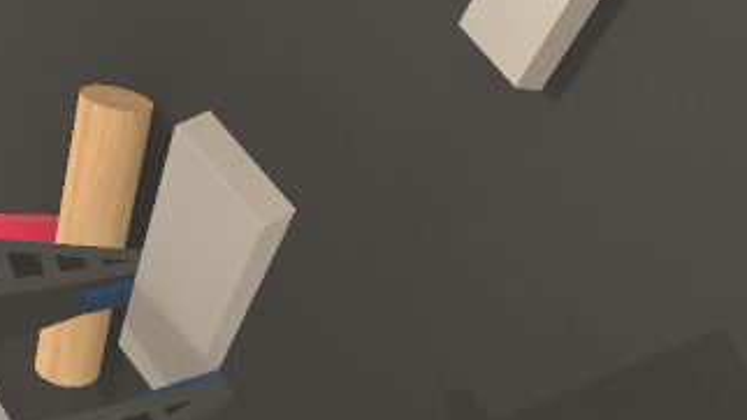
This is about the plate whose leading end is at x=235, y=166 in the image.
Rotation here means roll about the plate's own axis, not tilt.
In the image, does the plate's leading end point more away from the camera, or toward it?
toward

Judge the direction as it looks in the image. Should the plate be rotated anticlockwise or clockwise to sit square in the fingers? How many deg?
14.2 deg clockwise
